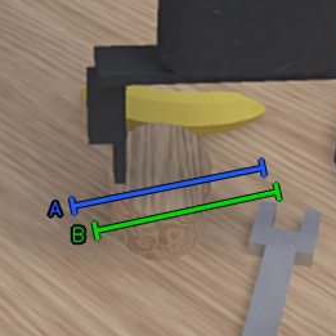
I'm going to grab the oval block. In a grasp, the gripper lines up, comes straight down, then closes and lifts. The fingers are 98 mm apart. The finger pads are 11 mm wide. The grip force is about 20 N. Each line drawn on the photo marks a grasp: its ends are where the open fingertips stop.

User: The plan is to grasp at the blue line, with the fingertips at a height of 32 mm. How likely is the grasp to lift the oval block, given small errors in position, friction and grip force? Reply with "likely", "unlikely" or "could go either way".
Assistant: unlikely
